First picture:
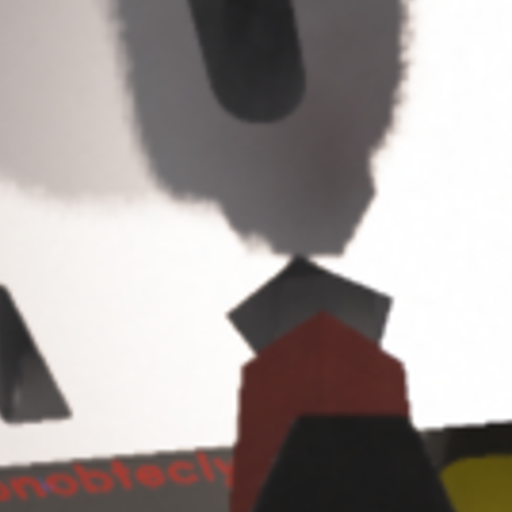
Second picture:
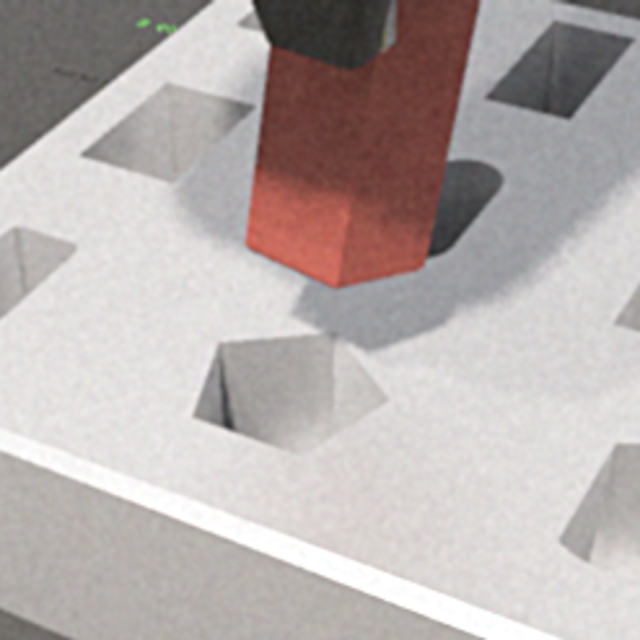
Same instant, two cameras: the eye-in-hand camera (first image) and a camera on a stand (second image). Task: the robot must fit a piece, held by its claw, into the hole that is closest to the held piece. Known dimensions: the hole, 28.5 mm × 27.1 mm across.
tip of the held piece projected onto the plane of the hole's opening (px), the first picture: (325, 289)
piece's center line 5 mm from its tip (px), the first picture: (324, 402)
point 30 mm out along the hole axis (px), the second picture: (285, 204)
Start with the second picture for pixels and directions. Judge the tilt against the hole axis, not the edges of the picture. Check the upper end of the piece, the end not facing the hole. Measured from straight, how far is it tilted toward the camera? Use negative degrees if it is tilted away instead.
-8°
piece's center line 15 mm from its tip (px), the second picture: (351, 142)
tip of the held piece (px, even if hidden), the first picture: (323, 382)
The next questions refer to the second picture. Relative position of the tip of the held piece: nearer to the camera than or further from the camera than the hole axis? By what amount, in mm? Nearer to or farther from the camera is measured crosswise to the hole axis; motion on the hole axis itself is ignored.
5 mm further
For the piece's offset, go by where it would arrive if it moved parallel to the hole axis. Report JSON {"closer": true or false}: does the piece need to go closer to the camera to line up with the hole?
{"closer": true}
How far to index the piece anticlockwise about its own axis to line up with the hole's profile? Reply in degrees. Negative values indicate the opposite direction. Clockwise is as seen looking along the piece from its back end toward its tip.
8
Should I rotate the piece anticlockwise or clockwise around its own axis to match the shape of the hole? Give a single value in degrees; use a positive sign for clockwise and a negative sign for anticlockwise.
-8
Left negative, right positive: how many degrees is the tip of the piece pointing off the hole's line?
-8°
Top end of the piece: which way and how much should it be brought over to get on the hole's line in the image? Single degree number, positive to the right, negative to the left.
-8°
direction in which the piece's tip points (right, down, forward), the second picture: [-0.13, 0.76, 0.64]
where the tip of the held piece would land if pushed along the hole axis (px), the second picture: (330, 365)
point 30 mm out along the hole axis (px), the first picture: (309, 470)
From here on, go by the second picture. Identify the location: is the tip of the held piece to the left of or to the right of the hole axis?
right
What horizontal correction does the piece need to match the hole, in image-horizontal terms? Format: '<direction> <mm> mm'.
left 6 mm
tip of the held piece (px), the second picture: (333, 249)
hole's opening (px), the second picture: (287, 388)
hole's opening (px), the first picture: (313, 326)
